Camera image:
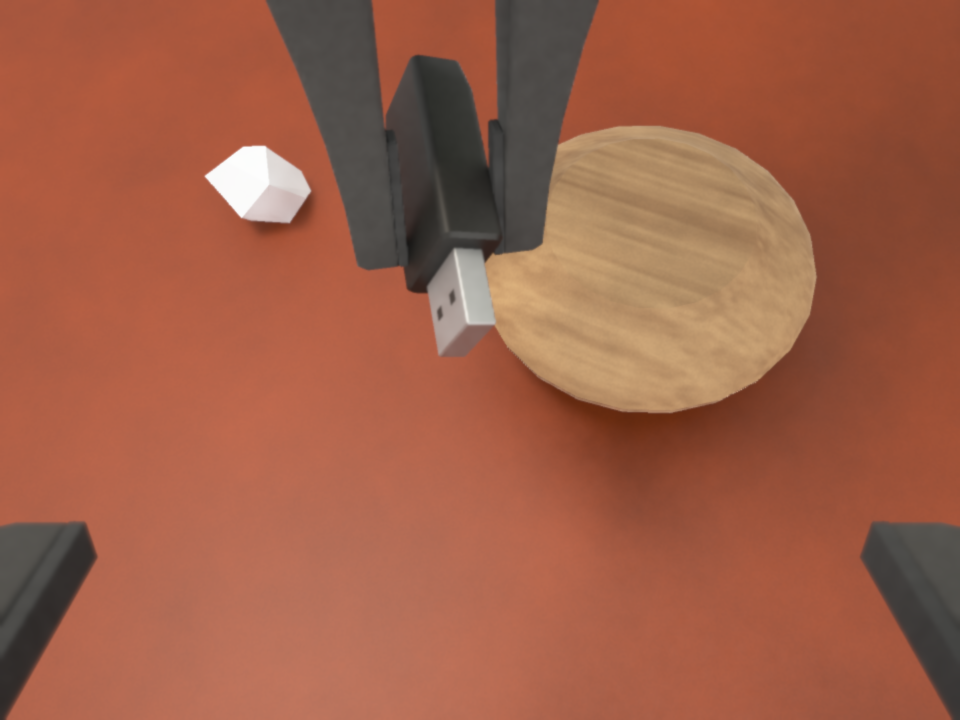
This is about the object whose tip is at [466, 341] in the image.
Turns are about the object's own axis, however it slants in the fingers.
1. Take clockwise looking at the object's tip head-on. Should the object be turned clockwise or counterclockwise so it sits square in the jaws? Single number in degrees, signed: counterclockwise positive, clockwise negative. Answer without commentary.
19

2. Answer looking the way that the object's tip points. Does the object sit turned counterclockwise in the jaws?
Yes
